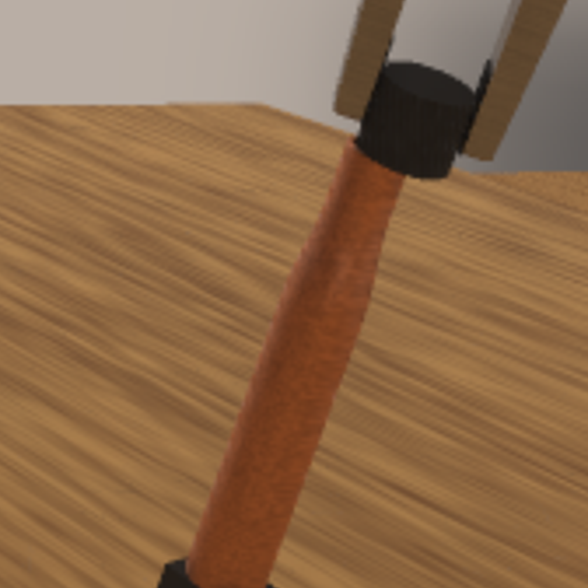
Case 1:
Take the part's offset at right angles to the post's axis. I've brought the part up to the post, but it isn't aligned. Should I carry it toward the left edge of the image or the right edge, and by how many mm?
The left edge, 5 mm
